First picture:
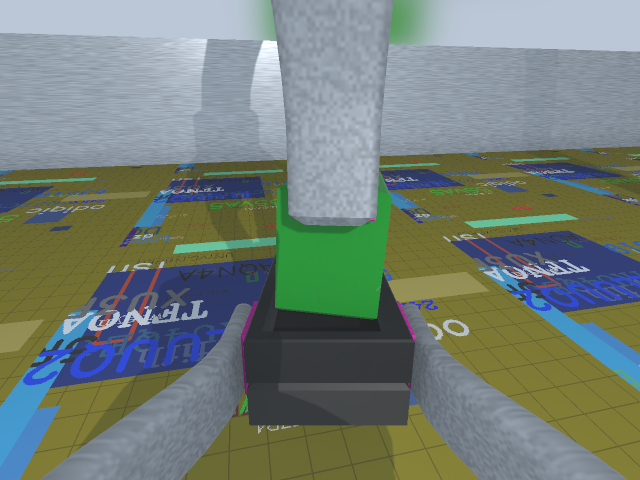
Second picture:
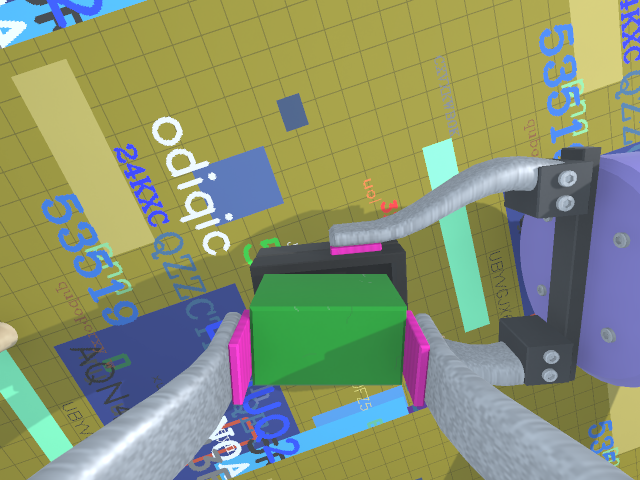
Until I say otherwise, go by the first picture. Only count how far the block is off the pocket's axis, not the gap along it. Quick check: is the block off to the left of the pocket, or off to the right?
It's off to the right.
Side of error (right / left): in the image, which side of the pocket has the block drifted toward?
Right
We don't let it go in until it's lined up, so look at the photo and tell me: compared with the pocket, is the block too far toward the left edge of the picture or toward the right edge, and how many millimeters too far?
Toward the right edge, 2 mm
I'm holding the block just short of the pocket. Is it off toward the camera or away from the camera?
It's off away from the camera.
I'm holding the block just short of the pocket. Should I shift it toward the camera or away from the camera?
I should shift it toward the camera.
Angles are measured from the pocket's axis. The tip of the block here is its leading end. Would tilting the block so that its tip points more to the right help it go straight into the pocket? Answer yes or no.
yes
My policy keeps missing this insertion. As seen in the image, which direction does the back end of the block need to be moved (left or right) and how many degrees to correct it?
Left, 3 degrees
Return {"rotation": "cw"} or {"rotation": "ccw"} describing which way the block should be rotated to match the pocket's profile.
{"rotation": "ccw"}
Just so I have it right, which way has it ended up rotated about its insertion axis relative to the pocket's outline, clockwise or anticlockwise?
Clockwise
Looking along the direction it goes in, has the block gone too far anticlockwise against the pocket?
No
